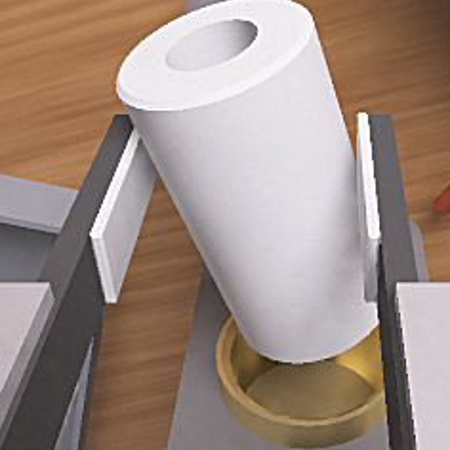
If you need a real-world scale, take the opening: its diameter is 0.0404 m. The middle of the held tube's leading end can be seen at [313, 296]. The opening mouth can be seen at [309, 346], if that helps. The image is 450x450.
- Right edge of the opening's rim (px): [389, 345]
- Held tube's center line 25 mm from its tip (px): [283, 222]
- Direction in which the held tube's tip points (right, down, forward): [0.26, 0.77, 0.58]
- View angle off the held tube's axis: 44.8°
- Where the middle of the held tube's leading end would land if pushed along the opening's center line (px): [314, 340]
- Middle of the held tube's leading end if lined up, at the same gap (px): [309, 301]
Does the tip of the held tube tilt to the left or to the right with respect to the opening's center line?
Right
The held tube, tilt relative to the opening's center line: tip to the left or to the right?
Right
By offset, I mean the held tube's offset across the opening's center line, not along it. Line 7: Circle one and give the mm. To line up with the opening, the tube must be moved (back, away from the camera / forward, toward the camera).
Forward, toward the camera, 2.0 mm
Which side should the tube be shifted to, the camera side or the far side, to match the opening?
The camera side, 2.0 mm.
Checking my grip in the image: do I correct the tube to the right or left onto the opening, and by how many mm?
Left, 1.1 mm
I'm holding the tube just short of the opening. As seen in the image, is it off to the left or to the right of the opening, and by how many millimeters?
To the right, 1.1 mm
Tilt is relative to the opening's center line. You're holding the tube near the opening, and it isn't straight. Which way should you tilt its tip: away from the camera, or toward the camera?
toward
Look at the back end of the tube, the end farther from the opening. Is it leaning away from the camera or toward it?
Toward it
